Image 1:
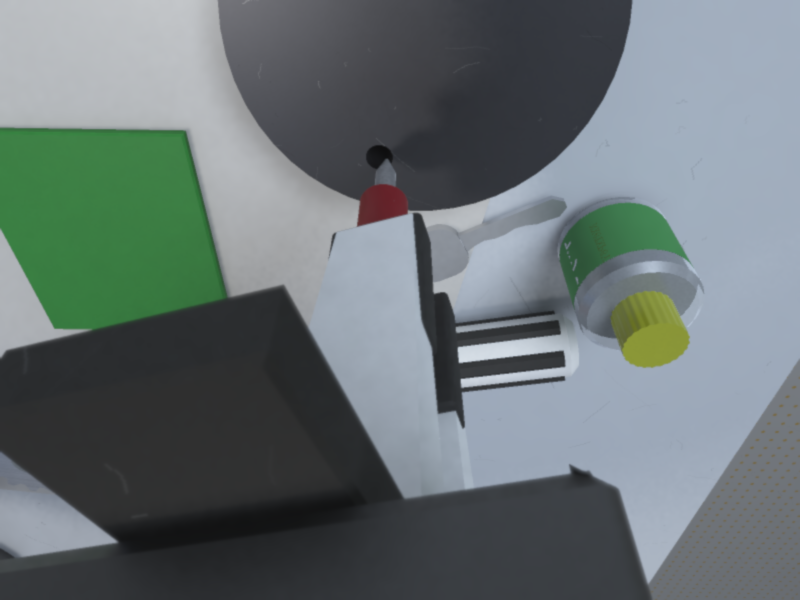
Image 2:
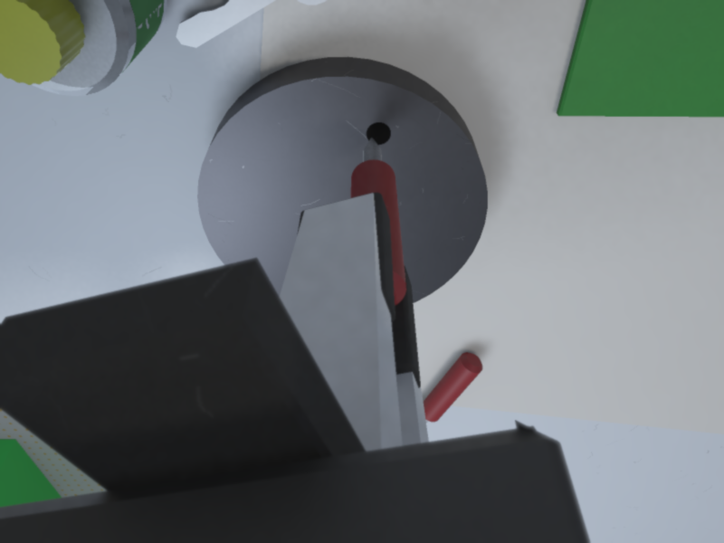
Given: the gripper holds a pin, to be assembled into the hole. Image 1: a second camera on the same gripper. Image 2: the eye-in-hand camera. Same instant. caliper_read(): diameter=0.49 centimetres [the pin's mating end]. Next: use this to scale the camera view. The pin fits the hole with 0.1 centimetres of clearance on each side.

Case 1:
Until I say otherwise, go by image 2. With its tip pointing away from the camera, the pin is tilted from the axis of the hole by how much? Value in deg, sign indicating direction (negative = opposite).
0.0
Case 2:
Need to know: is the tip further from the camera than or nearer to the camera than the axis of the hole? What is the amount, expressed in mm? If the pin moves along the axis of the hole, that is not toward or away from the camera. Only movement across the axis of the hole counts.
0.4 mm further
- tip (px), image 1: (386, 160)
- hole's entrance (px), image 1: (379, 157)
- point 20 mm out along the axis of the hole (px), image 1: (375, 199)
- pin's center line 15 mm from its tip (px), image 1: (384, 191)
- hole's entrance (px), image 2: (378, 133)
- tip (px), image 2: (371, 139)
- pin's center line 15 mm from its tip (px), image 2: (372, 167)
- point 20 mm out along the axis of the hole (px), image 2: (380, 170)
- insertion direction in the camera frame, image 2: [-0.01, -0.66, 0.75]
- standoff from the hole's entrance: 2.3 mm
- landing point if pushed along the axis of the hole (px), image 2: (371, 135)
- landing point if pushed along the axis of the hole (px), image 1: (387, 155)
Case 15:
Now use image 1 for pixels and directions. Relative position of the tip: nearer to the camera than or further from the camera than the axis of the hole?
nearer
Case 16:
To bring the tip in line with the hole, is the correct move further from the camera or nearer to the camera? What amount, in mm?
0.7 mm further
